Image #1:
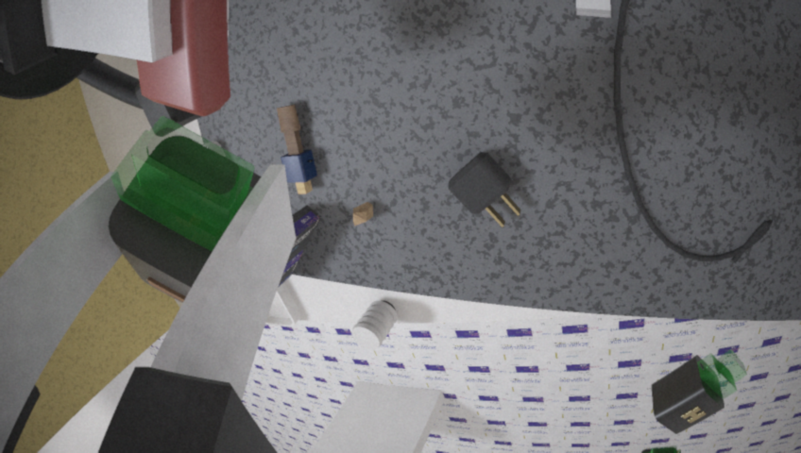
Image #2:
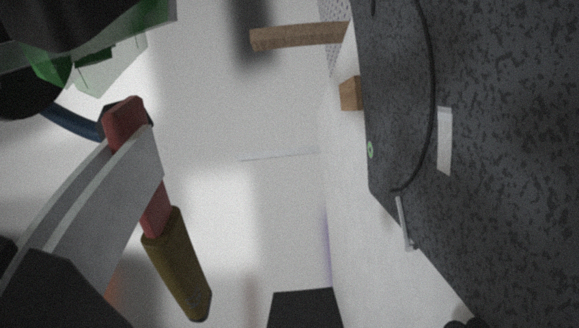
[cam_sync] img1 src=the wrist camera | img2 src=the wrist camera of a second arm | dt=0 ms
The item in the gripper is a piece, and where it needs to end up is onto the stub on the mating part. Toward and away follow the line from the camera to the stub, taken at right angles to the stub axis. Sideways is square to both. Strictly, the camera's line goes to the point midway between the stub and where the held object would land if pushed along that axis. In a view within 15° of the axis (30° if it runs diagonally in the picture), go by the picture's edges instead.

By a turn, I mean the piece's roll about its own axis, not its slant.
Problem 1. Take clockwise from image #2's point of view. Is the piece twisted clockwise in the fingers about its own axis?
no
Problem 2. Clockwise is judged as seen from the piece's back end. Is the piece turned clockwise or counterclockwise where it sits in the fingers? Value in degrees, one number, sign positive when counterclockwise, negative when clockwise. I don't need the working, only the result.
+16
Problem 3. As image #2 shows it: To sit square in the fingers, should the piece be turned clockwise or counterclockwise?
clockwise
